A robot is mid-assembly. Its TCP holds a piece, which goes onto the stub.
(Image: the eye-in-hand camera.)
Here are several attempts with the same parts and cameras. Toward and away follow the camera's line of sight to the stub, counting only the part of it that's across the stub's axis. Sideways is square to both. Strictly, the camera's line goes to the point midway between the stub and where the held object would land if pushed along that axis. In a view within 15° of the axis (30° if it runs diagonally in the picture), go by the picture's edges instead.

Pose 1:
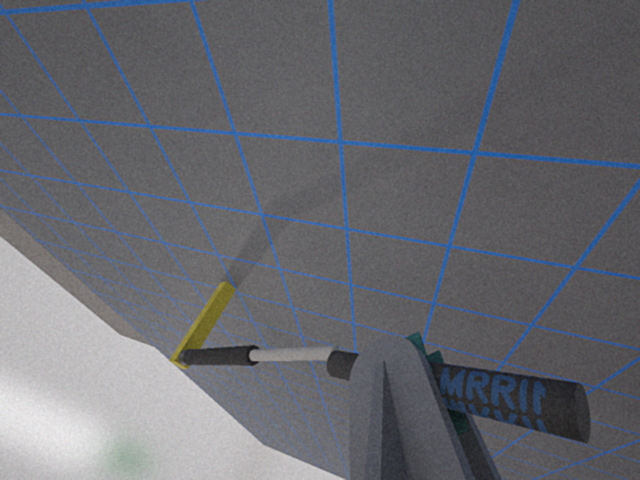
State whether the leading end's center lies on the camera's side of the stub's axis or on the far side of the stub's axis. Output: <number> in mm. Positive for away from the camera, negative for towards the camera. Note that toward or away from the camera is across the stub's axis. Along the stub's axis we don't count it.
-1.6
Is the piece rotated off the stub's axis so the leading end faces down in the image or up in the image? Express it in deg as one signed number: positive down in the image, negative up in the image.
-7
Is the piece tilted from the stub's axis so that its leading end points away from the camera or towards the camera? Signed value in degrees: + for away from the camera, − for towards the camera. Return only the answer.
2
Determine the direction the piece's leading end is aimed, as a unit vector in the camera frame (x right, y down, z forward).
[-0.66, 0.16, 0.74]

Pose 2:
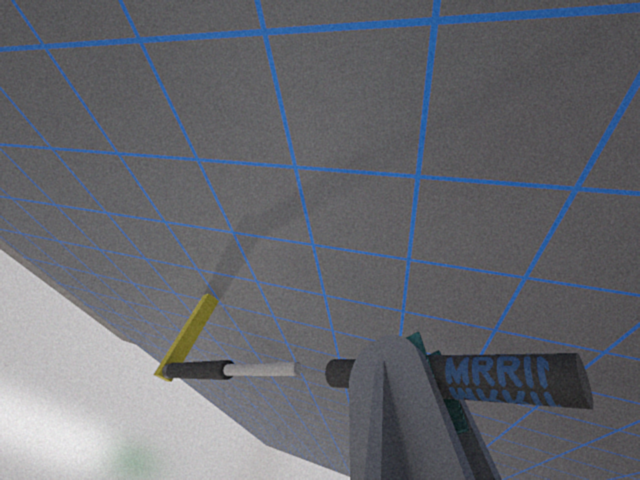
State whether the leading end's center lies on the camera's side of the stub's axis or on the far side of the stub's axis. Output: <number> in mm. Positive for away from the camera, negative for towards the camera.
1.7
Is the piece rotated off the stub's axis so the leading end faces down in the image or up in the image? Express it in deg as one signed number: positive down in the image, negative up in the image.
-1
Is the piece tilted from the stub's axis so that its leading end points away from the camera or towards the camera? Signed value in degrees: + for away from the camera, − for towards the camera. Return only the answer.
-2
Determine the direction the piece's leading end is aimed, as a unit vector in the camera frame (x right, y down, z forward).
[-0.71, 0.26, 0.66]

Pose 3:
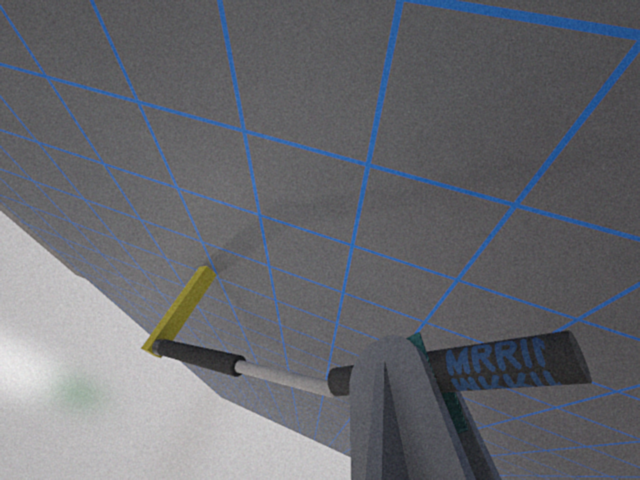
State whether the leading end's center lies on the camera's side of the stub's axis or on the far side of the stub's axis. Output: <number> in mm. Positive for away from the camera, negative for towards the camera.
-2.6
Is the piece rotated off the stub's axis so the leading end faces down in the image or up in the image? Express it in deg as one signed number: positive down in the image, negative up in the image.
13
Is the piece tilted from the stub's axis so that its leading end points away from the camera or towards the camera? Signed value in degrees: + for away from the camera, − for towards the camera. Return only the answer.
8
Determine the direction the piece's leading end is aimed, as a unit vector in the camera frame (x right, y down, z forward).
[-0.71, 0.36, 0.61]

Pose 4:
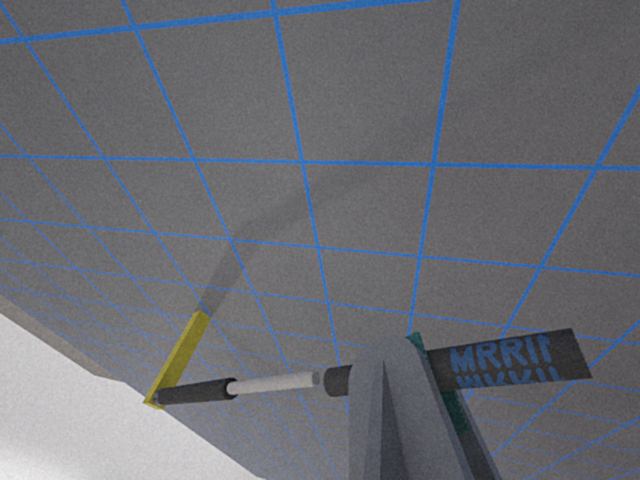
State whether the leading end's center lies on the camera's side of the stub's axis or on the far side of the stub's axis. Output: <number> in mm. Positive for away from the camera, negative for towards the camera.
0.5
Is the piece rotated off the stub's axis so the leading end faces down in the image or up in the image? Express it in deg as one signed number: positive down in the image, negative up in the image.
0
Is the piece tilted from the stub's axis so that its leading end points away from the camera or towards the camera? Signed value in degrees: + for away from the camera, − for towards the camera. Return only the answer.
-6
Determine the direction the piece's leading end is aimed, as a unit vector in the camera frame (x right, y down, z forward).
[-0.77, 0.34, 0.54]

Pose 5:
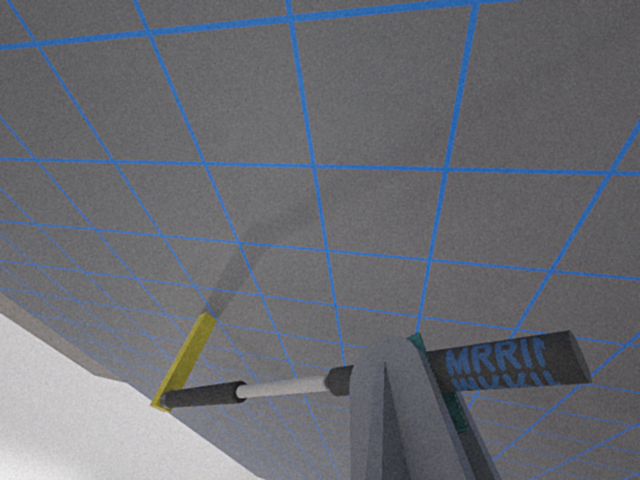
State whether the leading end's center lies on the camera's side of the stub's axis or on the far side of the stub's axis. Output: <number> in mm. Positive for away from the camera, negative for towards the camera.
0.0
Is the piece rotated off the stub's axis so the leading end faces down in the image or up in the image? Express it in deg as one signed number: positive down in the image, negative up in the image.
0
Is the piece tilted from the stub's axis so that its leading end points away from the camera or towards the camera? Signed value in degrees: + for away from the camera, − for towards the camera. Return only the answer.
0
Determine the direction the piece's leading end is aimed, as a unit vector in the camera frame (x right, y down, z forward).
[-0.71, 0.36, 0.61]

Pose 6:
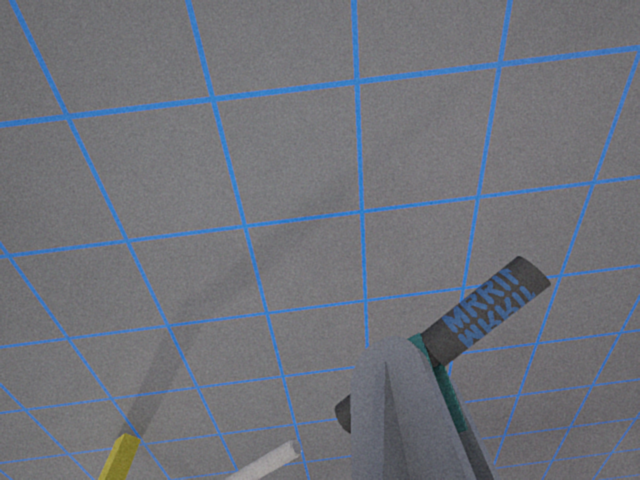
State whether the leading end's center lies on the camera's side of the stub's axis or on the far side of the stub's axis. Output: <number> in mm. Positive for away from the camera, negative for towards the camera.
2.3
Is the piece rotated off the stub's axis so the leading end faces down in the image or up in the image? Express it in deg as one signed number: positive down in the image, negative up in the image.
7
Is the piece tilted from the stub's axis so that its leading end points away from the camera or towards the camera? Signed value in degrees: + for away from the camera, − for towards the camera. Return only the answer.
-5
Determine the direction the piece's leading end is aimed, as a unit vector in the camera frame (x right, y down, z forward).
[-0.72, 0.67, 0.16]

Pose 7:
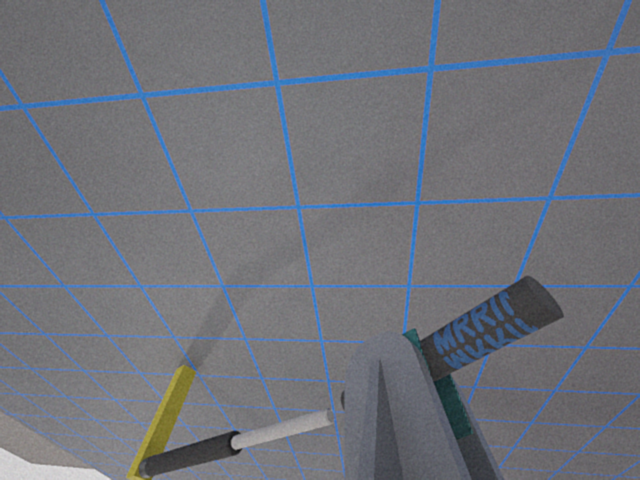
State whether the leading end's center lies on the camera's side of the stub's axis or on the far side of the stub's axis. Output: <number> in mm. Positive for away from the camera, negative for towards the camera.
-1.2
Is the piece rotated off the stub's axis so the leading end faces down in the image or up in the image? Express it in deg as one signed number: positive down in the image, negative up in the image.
8
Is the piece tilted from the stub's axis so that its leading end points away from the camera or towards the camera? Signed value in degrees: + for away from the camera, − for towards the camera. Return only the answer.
12
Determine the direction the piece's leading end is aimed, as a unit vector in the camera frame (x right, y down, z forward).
[-0.55, 0.62, 0.56]

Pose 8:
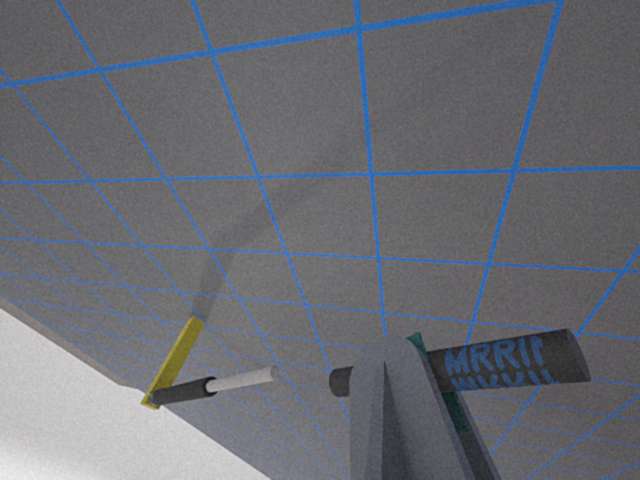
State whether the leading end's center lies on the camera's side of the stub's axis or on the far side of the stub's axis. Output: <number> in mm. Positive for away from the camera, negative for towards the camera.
8.6
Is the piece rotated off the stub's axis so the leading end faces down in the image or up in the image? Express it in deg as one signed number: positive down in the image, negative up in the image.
-1
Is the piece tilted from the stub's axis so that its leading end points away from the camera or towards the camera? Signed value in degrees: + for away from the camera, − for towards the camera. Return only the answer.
-2
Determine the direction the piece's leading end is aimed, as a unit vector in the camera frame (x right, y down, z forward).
[-0.69, 0.37, 0.62]
